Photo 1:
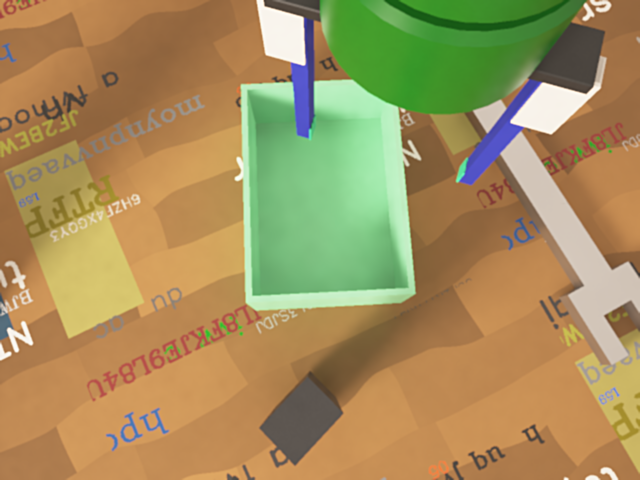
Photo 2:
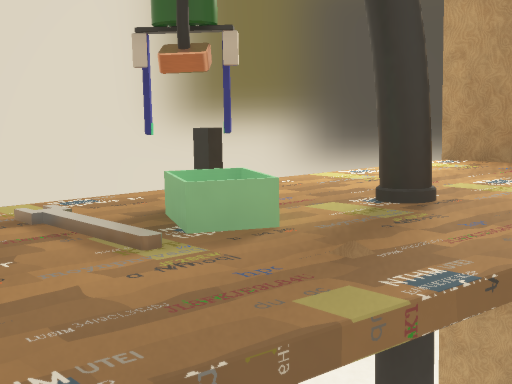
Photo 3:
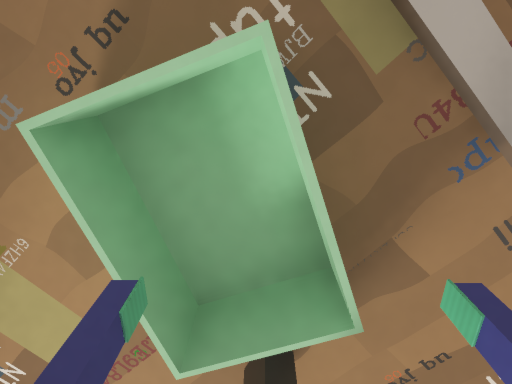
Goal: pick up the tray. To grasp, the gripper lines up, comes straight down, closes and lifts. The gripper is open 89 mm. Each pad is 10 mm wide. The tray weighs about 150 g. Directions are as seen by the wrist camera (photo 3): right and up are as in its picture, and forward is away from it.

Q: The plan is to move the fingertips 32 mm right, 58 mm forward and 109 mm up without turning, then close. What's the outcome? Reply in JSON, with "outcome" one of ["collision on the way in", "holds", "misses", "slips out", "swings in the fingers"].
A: {"outcome": "collision on the way in"}

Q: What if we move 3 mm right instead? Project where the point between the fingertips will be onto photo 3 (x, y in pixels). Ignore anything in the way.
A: [303, 291]

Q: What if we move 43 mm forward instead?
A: [281, 259]

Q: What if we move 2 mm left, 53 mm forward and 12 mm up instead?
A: [276, 229]
